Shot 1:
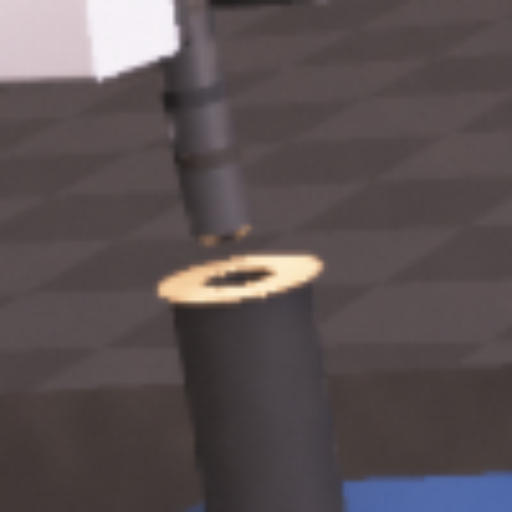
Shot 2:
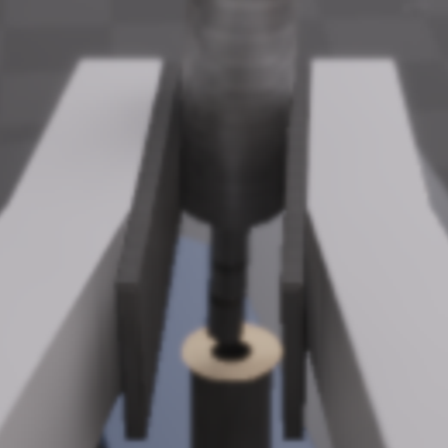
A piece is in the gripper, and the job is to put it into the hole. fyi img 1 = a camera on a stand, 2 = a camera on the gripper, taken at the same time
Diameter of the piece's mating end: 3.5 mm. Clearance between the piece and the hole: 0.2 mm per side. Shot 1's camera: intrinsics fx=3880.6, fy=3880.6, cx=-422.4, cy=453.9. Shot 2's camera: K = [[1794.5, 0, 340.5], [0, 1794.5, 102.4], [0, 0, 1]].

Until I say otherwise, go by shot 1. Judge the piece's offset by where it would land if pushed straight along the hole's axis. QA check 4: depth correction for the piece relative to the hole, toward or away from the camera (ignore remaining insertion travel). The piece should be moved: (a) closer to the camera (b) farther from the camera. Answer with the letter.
a
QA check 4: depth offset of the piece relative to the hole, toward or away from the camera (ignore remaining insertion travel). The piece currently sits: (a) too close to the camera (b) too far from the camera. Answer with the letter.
b
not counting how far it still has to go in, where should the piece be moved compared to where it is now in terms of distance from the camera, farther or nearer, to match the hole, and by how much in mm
nearer, 1.0 mm
